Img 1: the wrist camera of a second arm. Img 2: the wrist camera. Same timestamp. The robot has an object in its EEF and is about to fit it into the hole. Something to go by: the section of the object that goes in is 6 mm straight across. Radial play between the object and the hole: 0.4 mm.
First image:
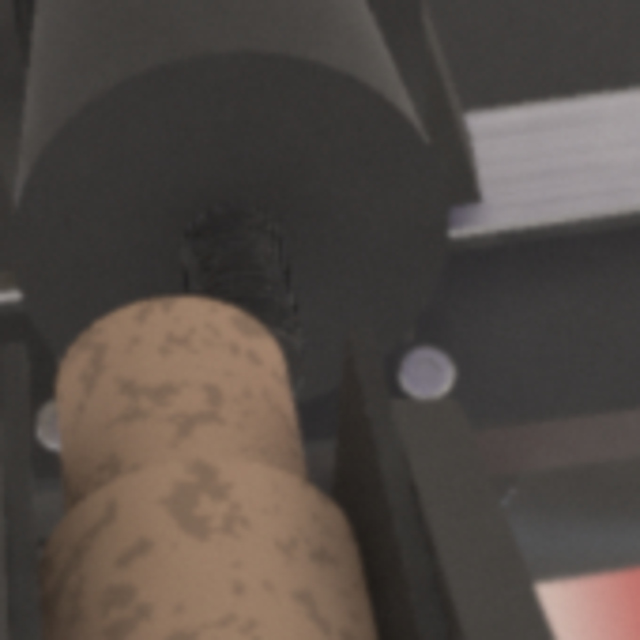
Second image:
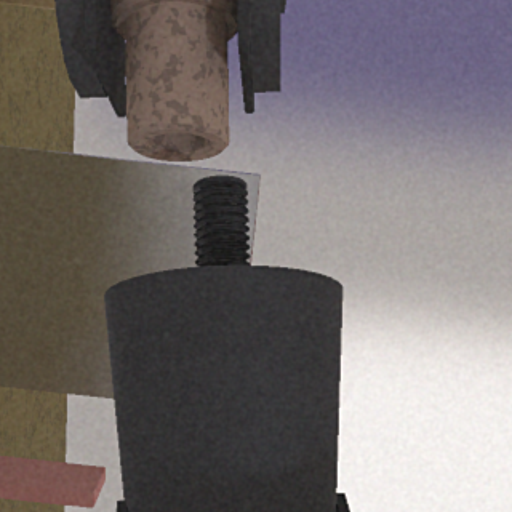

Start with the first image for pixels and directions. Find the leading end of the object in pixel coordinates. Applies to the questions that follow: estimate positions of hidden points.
x=251, y=371
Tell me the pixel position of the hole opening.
x=171, y=382
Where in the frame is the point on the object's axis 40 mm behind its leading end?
x=195, y=10
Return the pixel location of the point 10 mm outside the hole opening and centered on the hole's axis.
x=154, y=259
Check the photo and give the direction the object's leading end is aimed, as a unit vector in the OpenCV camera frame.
[0.07, 0.60, -0.80]
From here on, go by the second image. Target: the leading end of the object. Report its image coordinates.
x=220, y=184
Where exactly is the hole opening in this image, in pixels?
x=178, y=146
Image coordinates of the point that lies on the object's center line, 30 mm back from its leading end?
x=229, y=468
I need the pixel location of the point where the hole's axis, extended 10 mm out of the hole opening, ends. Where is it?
x=180, y=237
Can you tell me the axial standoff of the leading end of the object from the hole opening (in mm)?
5.6 mm
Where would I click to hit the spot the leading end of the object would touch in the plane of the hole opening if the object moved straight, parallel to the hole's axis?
x=219, y=130
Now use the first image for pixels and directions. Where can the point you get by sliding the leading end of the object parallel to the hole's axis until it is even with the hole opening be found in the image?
x=264, y=442
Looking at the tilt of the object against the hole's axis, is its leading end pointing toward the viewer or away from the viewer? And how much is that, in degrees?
toward, 2.5°
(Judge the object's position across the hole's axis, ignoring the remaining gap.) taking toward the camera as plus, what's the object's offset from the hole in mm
-4.9 mm
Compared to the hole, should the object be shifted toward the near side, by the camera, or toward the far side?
Toward the near side, 4.9 mm.
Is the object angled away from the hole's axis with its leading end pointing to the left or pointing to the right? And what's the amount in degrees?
left, 0.9°
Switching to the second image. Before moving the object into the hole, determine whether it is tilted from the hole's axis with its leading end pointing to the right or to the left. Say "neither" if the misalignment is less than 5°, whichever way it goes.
neither
